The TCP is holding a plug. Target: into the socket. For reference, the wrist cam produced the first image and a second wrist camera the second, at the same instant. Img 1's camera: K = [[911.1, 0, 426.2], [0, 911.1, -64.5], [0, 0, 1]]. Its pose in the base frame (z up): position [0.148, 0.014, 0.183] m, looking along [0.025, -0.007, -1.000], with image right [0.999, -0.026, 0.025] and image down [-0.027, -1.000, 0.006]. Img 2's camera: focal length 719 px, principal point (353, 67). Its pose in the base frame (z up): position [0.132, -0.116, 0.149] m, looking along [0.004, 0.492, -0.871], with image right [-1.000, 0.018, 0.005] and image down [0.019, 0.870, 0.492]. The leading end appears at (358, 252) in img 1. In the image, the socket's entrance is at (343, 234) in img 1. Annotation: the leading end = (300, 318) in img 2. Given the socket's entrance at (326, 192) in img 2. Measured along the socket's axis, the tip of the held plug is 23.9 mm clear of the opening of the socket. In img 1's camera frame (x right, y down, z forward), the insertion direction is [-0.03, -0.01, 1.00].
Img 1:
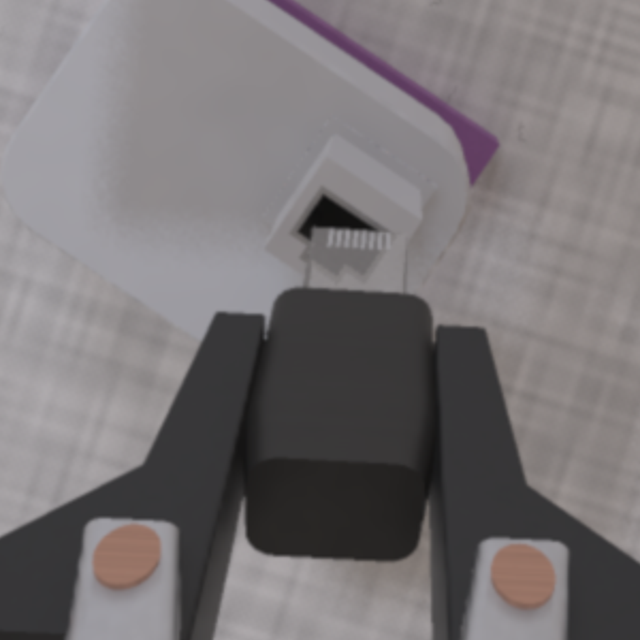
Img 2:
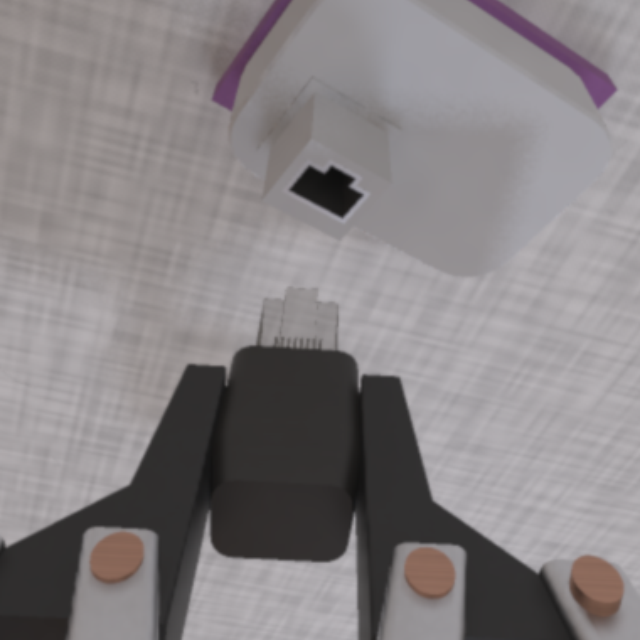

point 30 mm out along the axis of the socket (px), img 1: (326, 319)
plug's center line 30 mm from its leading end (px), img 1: (340, 444)
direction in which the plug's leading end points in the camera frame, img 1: [-0.02, -0.26, 0.97]
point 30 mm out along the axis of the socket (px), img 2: (320, 323)
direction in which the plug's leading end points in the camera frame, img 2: [-0.02, -0.26, 0.97]
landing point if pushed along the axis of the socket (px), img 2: (307, 216)
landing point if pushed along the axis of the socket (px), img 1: (366, 196)
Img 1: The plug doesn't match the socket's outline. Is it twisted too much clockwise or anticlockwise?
anticlockwise
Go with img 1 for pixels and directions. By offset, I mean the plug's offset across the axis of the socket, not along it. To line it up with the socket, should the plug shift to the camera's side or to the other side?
the other side
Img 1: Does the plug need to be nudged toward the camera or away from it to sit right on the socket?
Away from it
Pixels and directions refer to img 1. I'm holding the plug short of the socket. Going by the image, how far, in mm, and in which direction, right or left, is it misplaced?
2.5 mm, right
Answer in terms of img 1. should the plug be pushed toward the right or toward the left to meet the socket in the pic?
toward the left
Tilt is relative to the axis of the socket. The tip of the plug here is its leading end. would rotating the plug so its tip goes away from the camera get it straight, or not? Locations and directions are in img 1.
yes
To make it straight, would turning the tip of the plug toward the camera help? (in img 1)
No
